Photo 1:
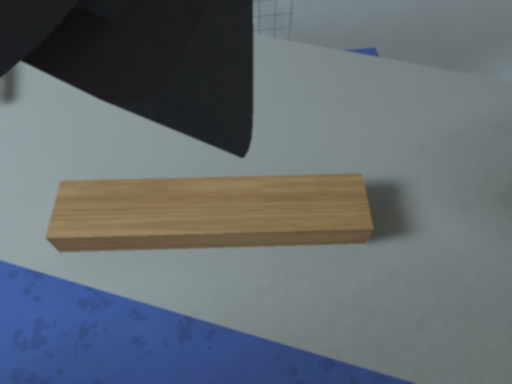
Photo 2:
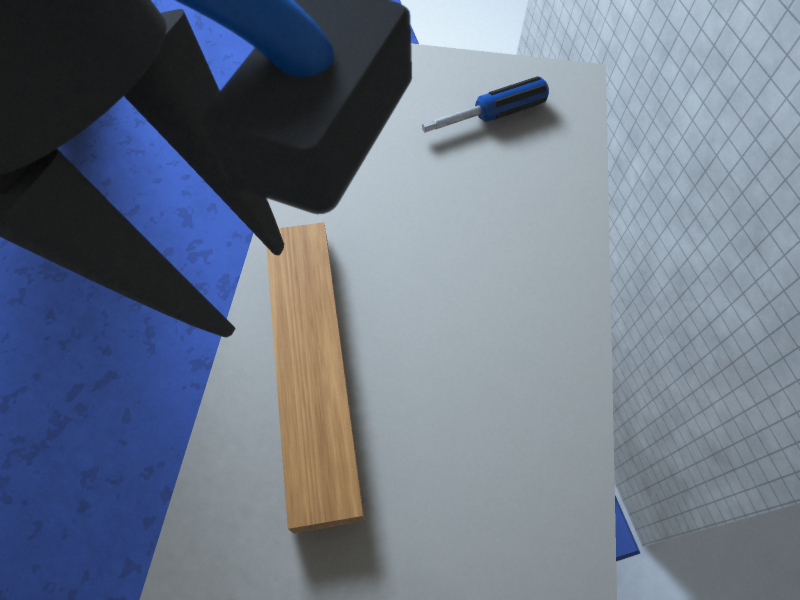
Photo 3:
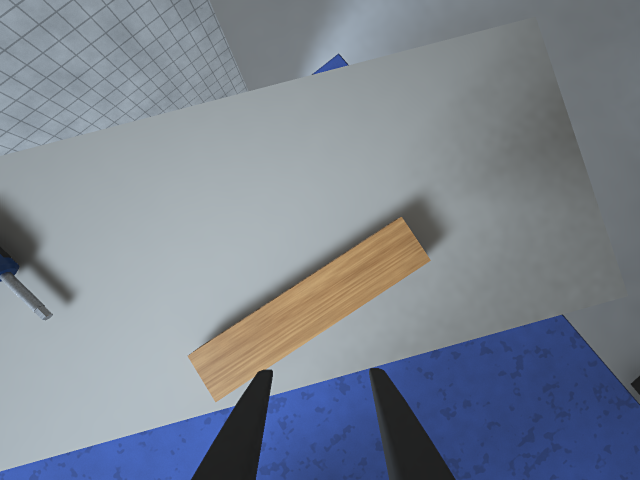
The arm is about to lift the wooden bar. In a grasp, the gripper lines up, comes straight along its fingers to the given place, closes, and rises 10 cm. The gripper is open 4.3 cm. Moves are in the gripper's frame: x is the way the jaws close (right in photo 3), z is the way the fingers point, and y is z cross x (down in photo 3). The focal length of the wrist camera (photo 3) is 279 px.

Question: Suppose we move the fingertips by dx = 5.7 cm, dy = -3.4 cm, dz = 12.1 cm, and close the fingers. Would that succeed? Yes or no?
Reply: No
